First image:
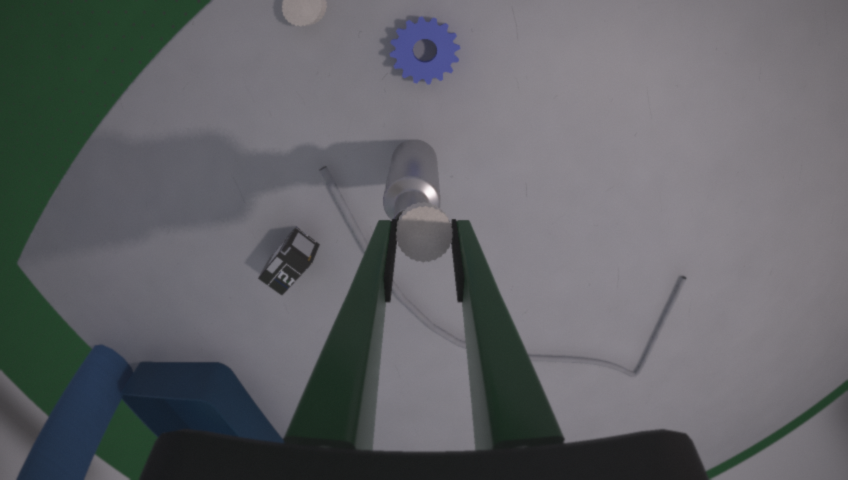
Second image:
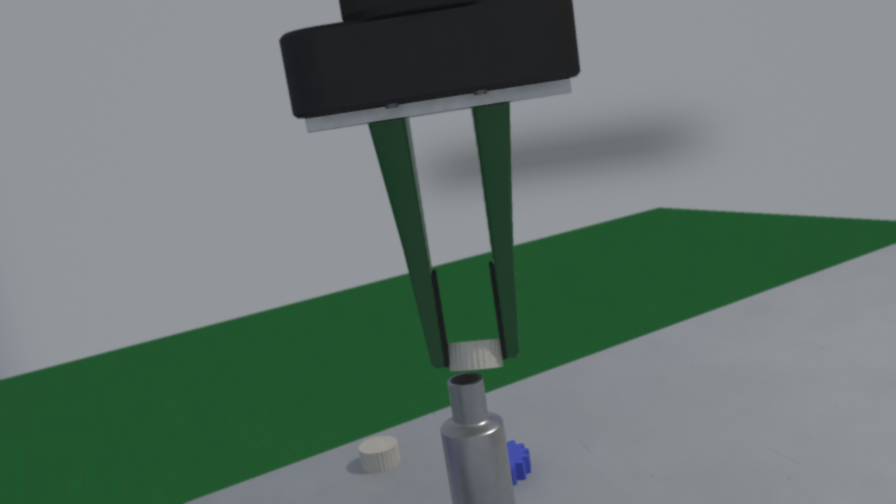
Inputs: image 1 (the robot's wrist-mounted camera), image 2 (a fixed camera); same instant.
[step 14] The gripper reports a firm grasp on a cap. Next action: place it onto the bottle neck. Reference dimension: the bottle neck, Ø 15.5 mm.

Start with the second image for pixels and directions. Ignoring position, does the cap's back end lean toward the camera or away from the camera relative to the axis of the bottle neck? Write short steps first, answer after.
If it were straight, the cap would be seen about 70° from end-on
It's seen about 88° from end-on
Its back end leans 88 - 70 = 18° away from the camera, so its leading end points toward the camera
Answer: Away
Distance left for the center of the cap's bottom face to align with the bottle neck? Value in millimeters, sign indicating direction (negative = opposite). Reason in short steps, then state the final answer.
Leading end at (476, 368), bottle neck at (464, 378)
Gap along the axis ≈ 3.9 mm
Pushed straight on, it lands at (477, 377)
Its miss has a component of 12.9 px right
Scale that way ≈ 2.32 px/mm
Offset = 12.9 / 2.32 = 5.6 mm
Answer: +5.6
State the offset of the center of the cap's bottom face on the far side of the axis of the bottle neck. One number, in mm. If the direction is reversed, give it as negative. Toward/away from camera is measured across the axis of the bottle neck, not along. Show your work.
The second image: leading end at (476, 368), bottle neck at (464, 378)
The first image: leading end at (423, 228), bottle neck at (410, 224)
Let g be the gap along the axis, d the offset away from the second image's camera, and s the offset to the right in the second image
s ≈ 5.6 mm
In the second image it looks 3.6 mm out along the axis: 0.94 g + 0.35 d = 3.6
In the first image it looks 1.5 mm out along the axis: 0.49 g - 0.87 d - 0.09 s = 1.5
Solving: g = 3.9 mm, d = -0.1 mm
Answer: -0.1
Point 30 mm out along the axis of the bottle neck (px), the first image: (408, 263)
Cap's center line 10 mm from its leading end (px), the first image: (424, 233)
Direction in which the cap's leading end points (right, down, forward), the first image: [-0.05, -0.23, 0.97]
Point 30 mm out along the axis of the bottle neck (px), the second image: (454, 312)
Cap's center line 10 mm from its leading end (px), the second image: (474, 345)
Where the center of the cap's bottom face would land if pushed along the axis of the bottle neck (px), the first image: (423, 224)
